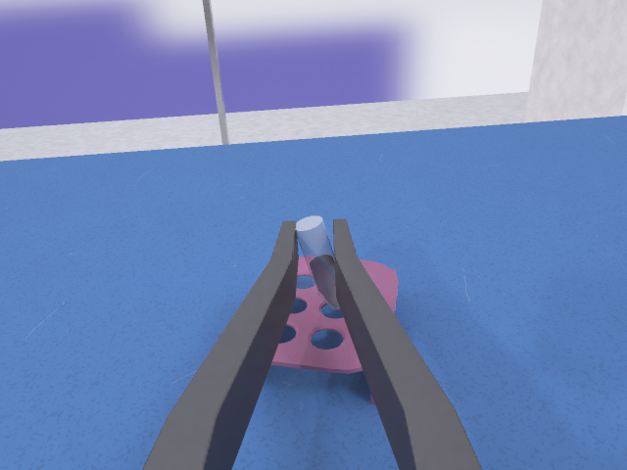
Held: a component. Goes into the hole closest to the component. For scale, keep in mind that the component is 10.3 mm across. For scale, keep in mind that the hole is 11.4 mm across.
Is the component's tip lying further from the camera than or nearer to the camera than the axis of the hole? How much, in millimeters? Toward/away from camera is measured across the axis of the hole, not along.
nearer, 0.6 mm
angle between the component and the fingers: 90 deg
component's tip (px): [337, 307]
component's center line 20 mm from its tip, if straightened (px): [335, 262]
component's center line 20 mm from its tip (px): [322, 264]

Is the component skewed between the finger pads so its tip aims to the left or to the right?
right
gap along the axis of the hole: 0.5 mm
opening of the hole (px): [335, 308]
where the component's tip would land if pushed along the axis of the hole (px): [337, 309]

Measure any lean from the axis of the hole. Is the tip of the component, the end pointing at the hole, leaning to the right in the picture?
Yes

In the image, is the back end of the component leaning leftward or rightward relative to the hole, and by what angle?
Leftward, 14°
